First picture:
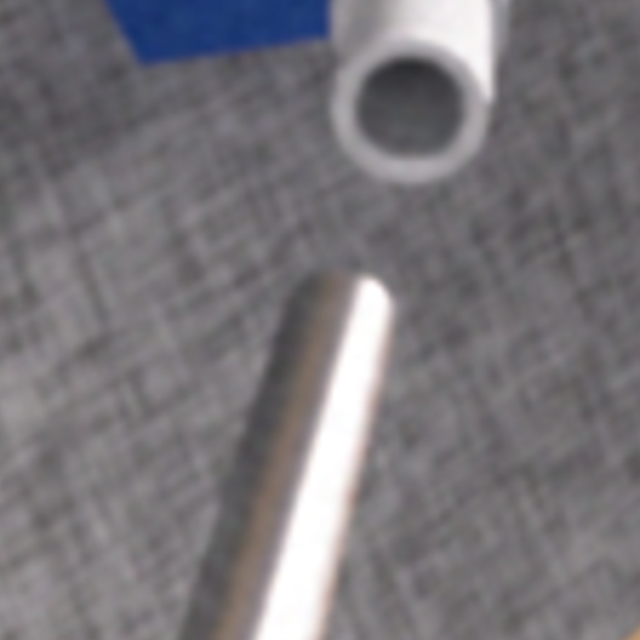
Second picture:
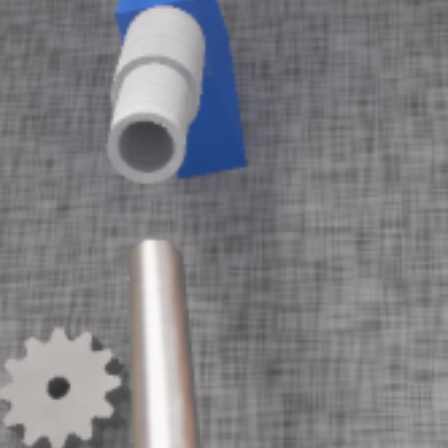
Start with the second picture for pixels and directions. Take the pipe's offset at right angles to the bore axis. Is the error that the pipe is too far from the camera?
Yes
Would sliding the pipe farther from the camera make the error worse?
Yes
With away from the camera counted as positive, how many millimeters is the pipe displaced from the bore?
5.1 mm
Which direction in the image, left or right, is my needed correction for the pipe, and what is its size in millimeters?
Left, 5.2 mm
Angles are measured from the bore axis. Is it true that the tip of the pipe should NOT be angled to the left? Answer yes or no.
yes
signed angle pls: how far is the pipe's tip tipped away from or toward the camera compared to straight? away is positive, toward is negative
-6°
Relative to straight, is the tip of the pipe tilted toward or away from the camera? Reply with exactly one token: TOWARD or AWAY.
TOWARD
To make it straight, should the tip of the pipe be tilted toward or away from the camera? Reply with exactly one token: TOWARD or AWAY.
AWAY
